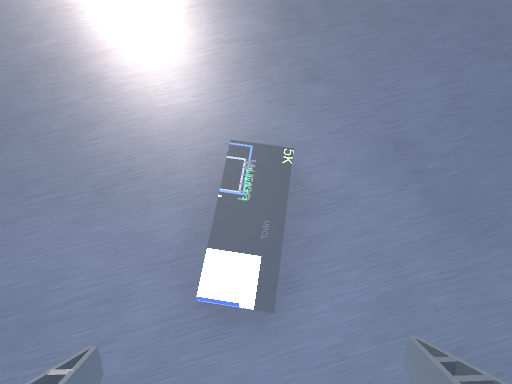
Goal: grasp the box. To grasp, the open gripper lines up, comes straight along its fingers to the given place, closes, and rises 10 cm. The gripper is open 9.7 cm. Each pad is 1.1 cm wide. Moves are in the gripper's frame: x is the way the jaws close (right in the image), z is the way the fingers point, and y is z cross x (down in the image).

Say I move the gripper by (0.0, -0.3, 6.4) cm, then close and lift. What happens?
The fingers miss it, and close on air.
